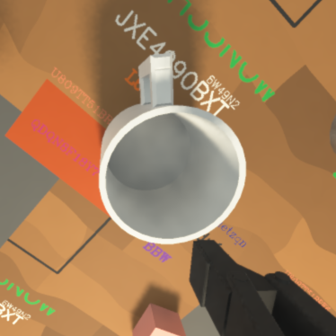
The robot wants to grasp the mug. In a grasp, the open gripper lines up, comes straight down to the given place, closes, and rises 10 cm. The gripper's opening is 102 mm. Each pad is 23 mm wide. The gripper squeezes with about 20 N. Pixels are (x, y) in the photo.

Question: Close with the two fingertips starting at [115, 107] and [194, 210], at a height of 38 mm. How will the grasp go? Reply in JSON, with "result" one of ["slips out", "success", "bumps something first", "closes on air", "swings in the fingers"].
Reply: {"result": "success"}
